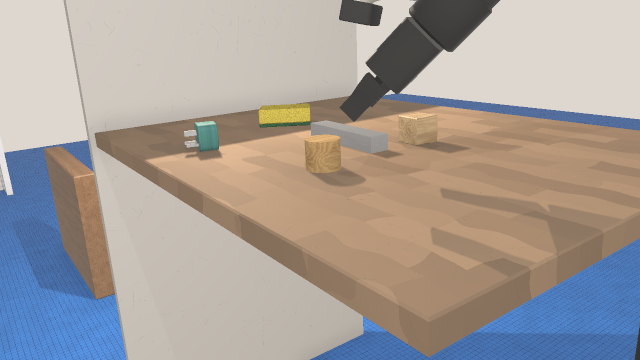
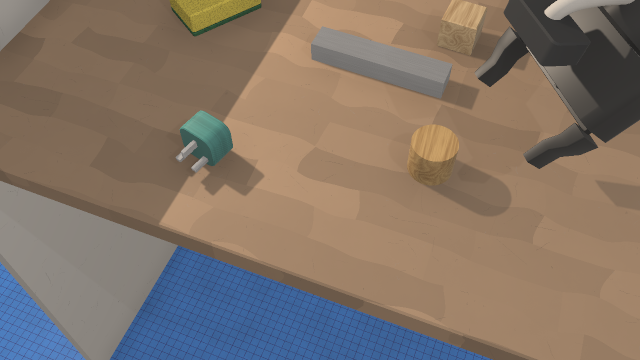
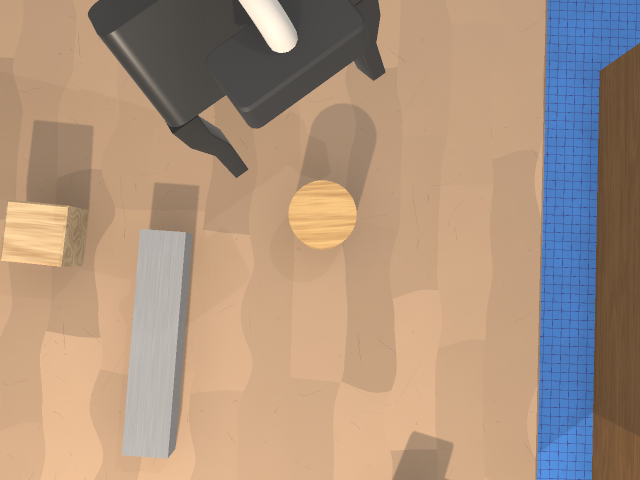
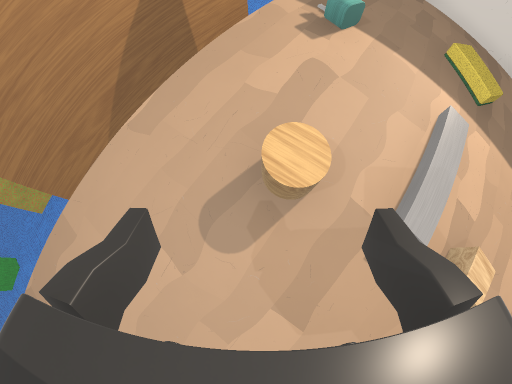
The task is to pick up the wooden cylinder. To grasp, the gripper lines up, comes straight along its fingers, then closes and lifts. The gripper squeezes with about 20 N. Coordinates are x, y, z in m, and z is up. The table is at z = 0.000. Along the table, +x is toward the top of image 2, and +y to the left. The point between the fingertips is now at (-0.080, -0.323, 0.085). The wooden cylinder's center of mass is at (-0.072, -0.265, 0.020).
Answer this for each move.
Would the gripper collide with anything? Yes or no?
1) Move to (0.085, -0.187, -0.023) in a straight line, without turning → Yes
